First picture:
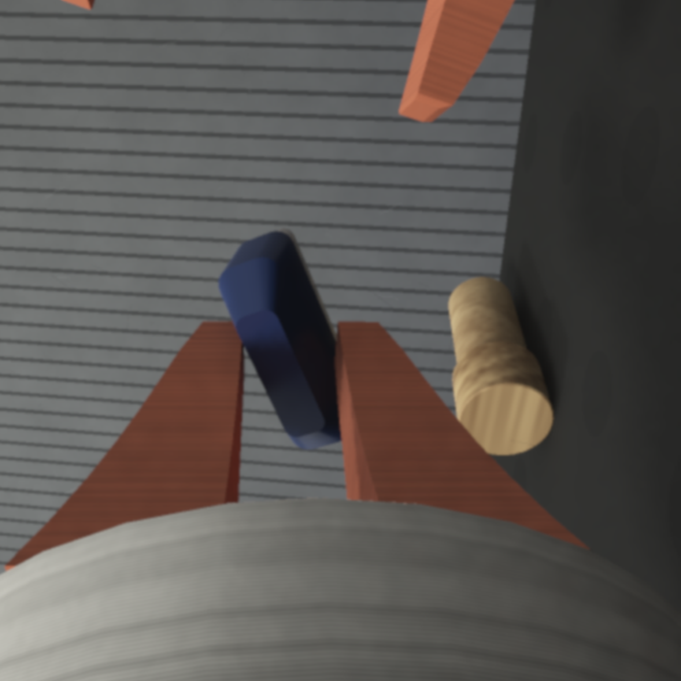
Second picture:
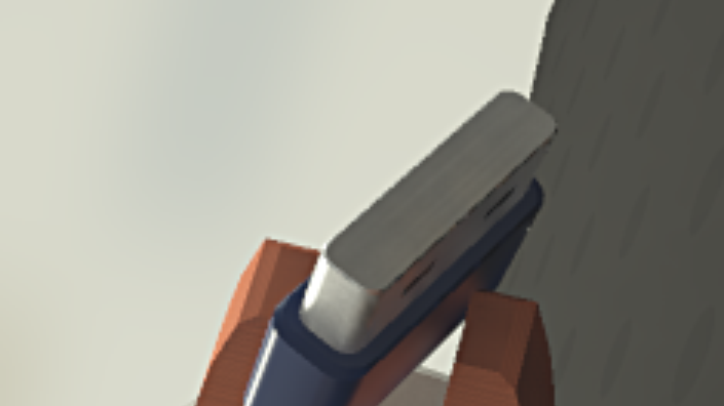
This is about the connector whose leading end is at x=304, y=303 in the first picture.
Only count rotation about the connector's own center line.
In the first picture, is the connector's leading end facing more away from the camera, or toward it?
Away
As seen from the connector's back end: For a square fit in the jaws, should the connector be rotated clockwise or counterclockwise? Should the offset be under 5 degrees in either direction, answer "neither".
Clockwise
